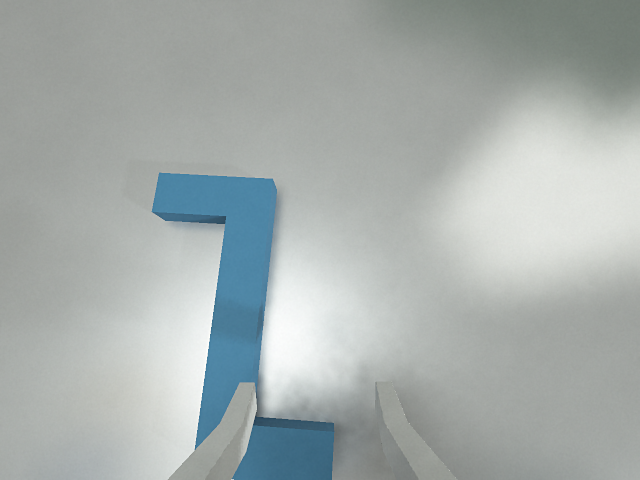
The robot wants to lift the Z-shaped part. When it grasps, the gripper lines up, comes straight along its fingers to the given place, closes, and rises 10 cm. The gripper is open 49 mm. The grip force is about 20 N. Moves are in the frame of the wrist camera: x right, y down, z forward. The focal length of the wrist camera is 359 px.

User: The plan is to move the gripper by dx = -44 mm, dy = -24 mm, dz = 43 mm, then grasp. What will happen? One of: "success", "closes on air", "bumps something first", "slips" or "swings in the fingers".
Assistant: success

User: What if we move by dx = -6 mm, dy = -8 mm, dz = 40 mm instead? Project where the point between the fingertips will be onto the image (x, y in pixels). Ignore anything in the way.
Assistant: [304, 347]
